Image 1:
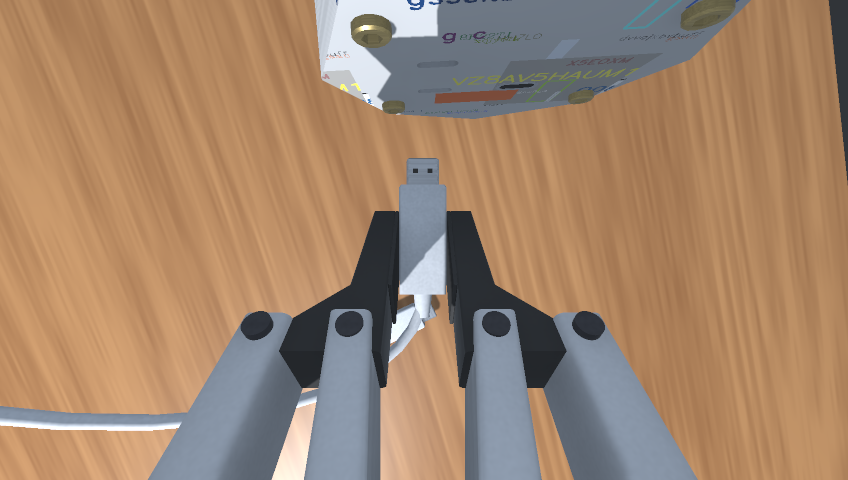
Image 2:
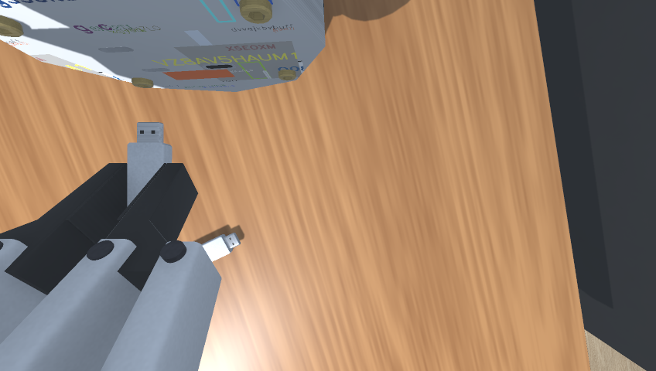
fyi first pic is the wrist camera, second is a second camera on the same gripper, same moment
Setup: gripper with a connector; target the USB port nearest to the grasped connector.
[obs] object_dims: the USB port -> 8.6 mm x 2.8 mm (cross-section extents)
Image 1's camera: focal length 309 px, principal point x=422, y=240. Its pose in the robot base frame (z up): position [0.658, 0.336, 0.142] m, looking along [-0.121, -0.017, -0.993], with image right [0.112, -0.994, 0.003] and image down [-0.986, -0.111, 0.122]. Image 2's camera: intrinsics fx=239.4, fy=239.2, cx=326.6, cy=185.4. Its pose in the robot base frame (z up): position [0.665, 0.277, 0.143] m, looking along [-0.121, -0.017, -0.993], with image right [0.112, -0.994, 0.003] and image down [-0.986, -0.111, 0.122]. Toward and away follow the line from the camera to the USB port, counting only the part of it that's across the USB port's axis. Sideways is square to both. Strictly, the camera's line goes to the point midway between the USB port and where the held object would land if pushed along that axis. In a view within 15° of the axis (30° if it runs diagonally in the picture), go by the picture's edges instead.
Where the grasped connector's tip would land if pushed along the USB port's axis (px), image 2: x=143, y=70
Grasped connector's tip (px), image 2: x=150, y=122
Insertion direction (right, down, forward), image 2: [-0.05, -0.99, -0.12]
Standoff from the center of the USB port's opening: 16.8 mm
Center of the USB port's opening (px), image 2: x=156, y=70
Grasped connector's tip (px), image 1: x=422, y=159

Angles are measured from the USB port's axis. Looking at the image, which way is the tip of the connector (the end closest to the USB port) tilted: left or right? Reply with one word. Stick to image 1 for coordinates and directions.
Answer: right

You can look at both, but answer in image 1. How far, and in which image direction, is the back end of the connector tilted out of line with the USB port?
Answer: 3° to the left
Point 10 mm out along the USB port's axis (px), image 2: x=160, y=101

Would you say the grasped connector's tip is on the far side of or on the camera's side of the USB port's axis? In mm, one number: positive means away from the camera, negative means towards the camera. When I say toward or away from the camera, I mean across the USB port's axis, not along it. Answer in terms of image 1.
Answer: -0.6

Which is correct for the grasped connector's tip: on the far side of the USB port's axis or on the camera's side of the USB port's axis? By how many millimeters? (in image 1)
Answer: Camera's side, 0.6 mm
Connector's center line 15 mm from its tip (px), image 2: x=150, y=167
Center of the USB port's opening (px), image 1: x=434, y=90
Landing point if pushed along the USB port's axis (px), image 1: x=419, y=90

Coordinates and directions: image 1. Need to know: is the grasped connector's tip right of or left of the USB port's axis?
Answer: Left
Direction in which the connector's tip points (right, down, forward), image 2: [0.00, -1.00, 0.01]
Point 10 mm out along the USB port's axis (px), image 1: x=436, y=131

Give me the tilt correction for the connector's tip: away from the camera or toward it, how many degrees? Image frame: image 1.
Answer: Toward the camera, 8°

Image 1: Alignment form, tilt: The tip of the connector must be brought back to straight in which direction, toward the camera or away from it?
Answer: The tip must be brought back 8° toward the camera.
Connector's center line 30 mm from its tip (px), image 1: x=422, y=275
